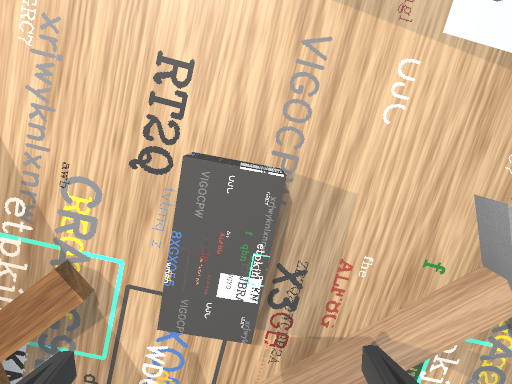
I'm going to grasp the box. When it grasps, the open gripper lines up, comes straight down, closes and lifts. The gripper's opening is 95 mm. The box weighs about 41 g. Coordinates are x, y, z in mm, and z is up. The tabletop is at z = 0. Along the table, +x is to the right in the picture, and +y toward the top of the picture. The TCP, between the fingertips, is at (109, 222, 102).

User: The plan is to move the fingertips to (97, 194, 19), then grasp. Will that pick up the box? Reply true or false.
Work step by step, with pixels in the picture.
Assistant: Open fingertips: (133, 307) and (292, 304)
Their height above the table: 19 mm
Way in: clear.
The fingers overlap it by 12 mm from their tips.
Width at the pads: 56 mm
Once gripped, the pads press on it about 10° from head-on.
Weight: about 41 g
Center of mass: (221, 245), 38 mm horizontally from the middle of where it's gripped
The pads can hold that.
Answer: true
